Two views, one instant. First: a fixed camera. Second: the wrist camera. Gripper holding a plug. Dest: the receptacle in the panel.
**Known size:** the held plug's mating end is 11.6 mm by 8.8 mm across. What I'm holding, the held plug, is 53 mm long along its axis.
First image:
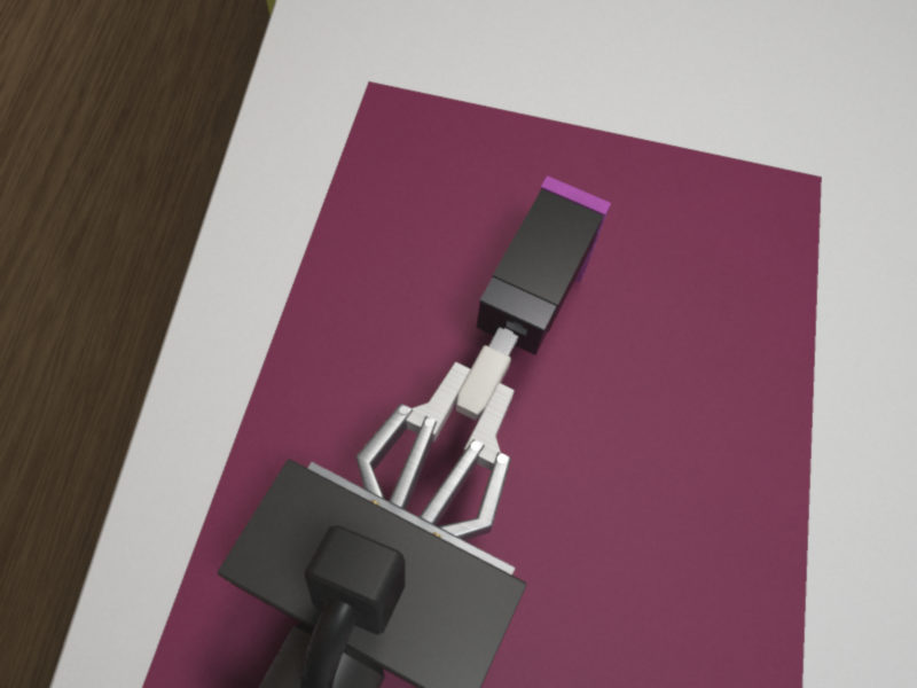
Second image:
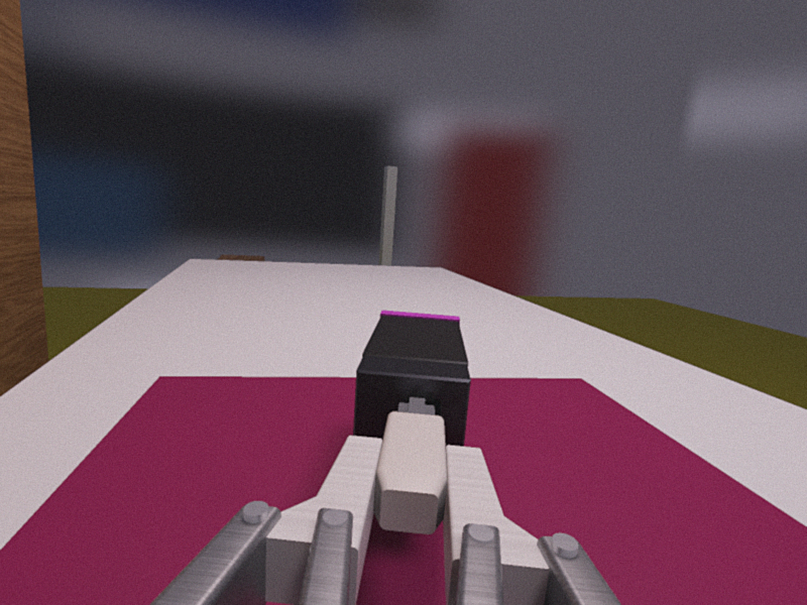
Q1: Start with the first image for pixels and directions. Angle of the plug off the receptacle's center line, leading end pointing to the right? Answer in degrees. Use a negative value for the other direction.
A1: 0
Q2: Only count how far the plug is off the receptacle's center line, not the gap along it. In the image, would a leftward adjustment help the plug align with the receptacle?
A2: No
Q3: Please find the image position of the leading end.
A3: (508, 334)
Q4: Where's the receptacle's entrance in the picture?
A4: (516, 328)
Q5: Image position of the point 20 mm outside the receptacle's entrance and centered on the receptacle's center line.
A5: (501, 356)
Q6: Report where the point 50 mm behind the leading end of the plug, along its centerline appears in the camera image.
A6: (468, 408)
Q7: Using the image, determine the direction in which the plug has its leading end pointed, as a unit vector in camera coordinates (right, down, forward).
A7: [0.45, -0.80, 0.40]
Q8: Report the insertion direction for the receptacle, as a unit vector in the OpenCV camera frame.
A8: [0.45, -0.80, 0.40]
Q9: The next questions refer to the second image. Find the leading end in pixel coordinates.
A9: (416, 413)
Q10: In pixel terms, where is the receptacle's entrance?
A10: (424, 407)
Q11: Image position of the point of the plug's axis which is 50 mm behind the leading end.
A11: (409, 504)
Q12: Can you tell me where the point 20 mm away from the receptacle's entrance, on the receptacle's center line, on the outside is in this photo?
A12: (423, 434)
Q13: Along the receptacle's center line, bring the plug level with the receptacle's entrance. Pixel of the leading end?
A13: (416, 406)
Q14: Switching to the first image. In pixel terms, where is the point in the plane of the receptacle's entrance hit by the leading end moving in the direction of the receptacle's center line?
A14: (512, 326)
